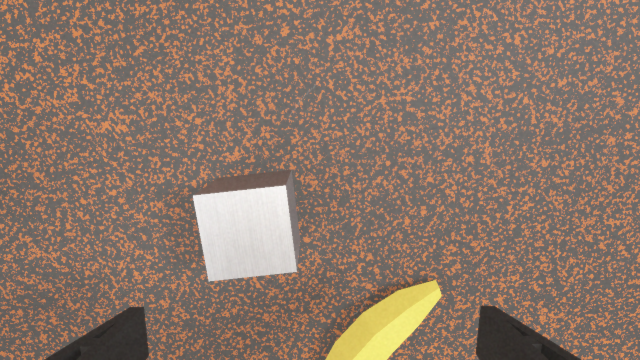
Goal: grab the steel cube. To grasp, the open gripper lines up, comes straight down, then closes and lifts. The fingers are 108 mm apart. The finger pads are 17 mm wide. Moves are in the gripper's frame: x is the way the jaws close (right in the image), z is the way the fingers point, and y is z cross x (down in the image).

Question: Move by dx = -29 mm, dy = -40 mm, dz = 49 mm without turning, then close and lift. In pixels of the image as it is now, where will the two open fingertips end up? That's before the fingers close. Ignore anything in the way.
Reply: (123, 179) and (370, 180)

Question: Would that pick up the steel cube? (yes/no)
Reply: yes

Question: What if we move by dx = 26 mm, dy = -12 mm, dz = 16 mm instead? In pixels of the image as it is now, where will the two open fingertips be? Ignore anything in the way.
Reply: (236, 274) and (531, 273)
